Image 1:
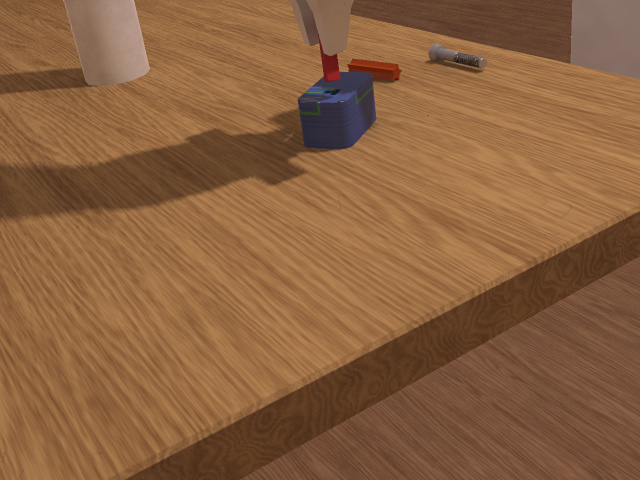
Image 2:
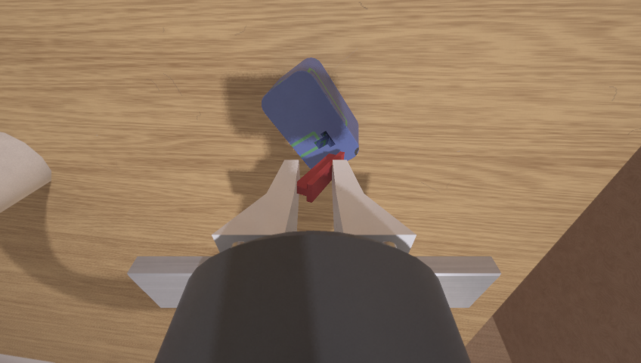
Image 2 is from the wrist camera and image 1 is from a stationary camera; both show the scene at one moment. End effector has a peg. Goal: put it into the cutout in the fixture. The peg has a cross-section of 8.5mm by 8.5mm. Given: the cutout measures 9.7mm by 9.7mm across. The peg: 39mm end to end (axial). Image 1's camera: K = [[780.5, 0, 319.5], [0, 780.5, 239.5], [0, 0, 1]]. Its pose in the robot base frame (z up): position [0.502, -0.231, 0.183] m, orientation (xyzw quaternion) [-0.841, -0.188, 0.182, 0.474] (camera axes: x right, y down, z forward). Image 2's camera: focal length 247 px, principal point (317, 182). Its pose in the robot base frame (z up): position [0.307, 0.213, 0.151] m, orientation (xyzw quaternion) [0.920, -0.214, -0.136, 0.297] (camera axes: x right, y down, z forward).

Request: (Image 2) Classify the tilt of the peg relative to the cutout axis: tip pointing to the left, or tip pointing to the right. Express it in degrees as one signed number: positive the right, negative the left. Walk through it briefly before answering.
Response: Tip at (336, 157)
30 mm back along its center line: (312, 181)
If it were straight, that would be at (331, 194)
The difference has a component of 21.5 px to the left
At about 2.31 px/mm, that's 21.5 / 2.31 = 9.3 mm
Its tail end leans asin(9.3 / 30) = 18° that way, so its tip points to the right
Final answer: 18
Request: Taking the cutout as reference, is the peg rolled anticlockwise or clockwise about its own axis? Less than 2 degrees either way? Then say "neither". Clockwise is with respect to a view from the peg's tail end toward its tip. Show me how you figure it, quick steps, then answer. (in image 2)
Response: Across its tip, its midline runs from (329, 156) to (344, 159)
Matched to the cutout, that would run from (330, 160) to (343, 154)
So it's rolled about 35° clockwise
Final answer: Clockwise
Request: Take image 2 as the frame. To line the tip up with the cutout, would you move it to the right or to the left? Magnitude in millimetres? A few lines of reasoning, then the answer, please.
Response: Tip at (336, 157), cutout at (323, 141)
Gap along the axis ≈ 9.5 mm
Pushed straight in, it lands at (337, 148)
Its miss has a component of 15.0 px to the right
Scale that way ≈ 1.8 px/mm
Offset = 15.0 / 1.8 = 8.3 mm
Final answer: Left, 8.3 mm
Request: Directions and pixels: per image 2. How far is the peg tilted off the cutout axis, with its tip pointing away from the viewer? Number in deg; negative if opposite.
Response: 7
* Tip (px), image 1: (330, 81)
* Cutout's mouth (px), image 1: (331, 92)
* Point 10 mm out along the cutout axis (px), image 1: (329, 76)
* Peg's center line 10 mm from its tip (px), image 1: (328, 64)
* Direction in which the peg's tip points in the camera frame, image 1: [0.14, 0.98, 0.17]
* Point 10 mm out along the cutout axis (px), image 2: (321, 150)
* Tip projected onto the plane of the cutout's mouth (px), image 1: (332, 96)
